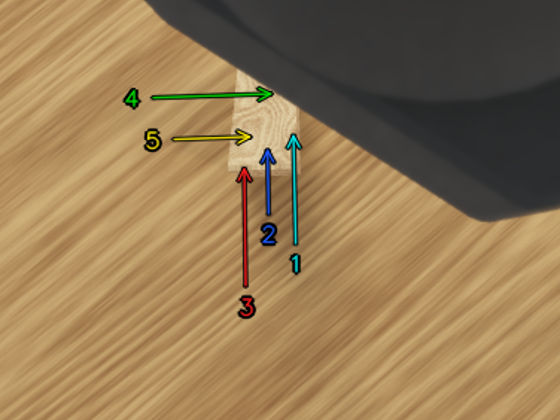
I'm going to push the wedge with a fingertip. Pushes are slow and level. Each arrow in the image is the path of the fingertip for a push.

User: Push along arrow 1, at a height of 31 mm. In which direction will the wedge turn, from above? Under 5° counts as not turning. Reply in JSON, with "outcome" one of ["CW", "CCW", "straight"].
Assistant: {"outcome": "CCW"}
